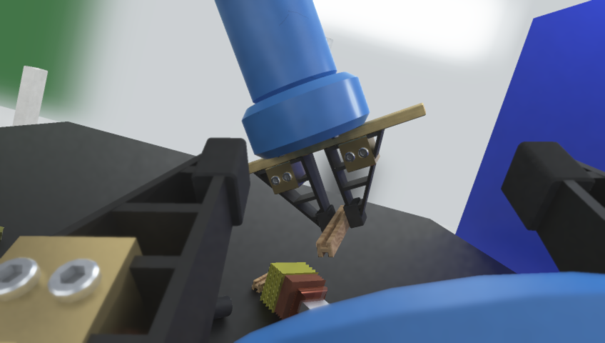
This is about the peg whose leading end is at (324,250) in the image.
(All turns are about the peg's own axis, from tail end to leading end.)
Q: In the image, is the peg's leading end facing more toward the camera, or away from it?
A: Toward
